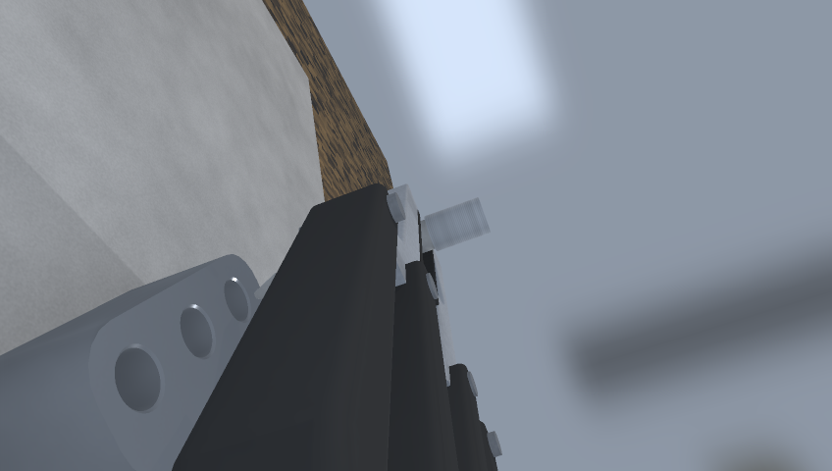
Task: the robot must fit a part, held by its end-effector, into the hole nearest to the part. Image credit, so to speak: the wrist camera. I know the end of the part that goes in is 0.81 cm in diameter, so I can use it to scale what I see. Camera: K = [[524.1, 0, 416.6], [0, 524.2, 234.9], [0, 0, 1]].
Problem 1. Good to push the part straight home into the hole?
Yes. It's lined up and straight, so guide it straight in.
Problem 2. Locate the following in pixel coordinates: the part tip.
[256, 295]
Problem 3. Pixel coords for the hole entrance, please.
[238, 299]
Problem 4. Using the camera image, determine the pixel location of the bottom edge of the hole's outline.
[245, 320]
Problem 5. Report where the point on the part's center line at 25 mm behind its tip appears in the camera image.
[341, 265]
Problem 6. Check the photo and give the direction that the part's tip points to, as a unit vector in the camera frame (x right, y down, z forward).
[-0.94, 0.33, 0.12]
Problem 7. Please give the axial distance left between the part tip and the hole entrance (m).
0.0052
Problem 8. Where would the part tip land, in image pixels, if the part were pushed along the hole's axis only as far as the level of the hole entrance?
[239, 301]
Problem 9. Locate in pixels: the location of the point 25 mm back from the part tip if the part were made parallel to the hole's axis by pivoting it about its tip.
[341, 265]
